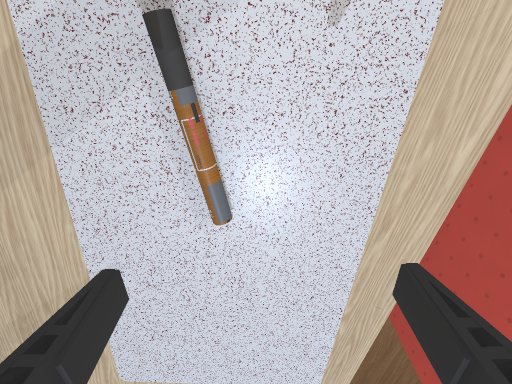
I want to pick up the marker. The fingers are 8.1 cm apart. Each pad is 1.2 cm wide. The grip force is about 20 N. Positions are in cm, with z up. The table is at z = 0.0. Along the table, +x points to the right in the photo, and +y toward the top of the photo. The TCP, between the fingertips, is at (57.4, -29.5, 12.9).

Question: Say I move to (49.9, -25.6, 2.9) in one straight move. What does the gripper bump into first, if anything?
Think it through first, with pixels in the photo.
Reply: Path of the gripper's tip: (259, 281) to (121, 94)
Height above the table: 12.9 cm to 2.9 cm
Nothing is in the way.
Answer: Nothing

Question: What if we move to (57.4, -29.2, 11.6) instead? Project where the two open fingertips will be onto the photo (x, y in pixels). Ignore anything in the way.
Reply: (139, 251) and (380, 246)

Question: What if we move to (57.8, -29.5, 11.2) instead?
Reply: (155, 248) and (386, 244)

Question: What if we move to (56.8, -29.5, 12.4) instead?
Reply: (110, 272) and (368, 267)

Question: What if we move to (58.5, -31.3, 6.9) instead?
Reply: (200, 221) and (355, 218)
